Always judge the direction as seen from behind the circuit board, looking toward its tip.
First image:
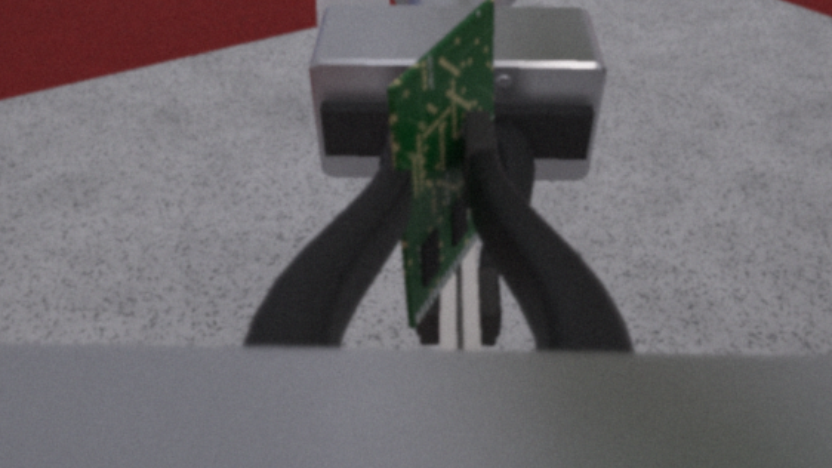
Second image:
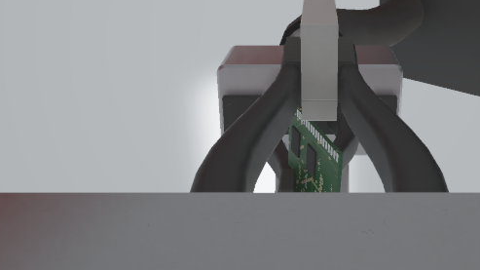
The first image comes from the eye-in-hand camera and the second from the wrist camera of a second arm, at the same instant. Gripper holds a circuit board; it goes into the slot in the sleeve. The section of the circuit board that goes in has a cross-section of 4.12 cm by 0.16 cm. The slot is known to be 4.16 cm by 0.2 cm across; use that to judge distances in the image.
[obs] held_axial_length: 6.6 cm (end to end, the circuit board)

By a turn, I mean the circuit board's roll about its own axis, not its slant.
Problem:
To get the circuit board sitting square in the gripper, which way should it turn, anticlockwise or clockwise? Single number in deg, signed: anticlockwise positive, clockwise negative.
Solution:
28.7
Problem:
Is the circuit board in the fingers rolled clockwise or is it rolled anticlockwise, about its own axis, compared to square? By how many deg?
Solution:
Clockwise, 28.7 degrees
